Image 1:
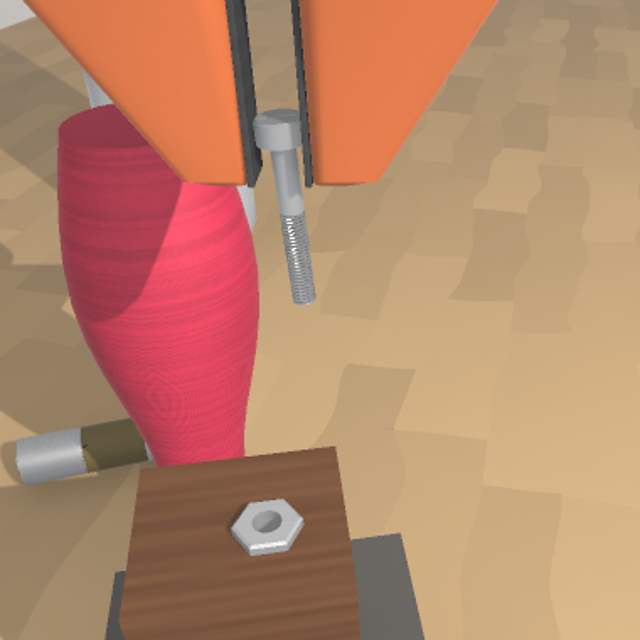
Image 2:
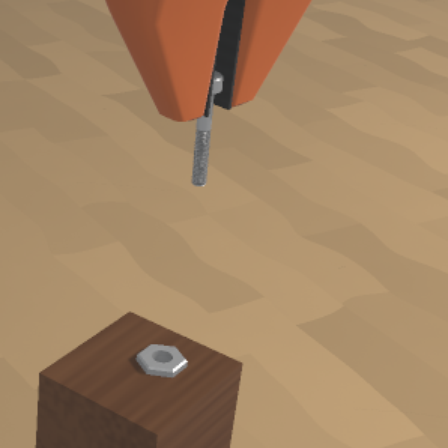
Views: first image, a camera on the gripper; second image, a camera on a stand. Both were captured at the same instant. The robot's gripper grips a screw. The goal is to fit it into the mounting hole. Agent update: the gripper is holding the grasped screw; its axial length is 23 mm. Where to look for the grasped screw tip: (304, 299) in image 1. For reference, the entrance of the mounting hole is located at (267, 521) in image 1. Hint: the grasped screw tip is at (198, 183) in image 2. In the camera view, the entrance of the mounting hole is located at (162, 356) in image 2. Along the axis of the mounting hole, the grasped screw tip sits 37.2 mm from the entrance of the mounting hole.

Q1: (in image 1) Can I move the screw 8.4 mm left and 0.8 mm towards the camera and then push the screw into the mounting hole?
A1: Not yet. Tilt the screw's top 3° right, pivoting on its tip. Then make that move, and push it straight in.
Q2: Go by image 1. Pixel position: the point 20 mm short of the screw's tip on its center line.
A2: (282, 145)
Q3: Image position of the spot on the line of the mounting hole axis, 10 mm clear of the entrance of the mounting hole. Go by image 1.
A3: (259, 472)
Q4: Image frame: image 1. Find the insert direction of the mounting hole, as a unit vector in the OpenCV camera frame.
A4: [0.00, 0.82, 0.57]
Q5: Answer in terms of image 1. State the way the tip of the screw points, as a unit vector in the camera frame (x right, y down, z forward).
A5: [0.05, 0.82, 0.57]
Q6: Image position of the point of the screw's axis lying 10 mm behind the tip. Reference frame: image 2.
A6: (202, 138)
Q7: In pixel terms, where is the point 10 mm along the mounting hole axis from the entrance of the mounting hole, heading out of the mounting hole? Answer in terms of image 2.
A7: (166, 316)
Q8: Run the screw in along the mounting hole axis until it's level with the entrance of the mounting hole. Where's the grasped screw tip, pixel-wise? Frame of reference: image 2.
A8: (180, 338)
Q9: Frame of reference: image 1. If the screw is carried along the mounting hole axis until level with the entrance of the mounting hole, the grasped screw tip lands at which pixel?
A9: (322, 509)
